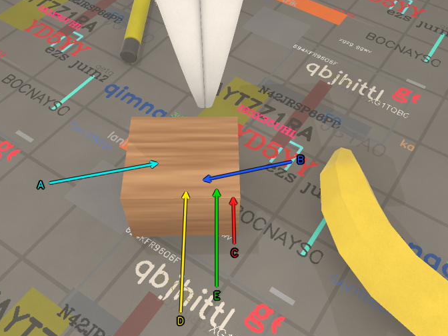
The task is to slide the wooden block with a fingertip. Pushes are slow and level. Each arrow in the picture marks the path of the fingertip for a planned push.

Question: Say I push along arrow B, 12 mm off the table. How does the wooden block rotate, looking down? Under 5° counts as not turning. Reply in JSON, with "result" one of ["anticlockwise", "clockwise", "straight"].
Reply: {"result": "straight"}
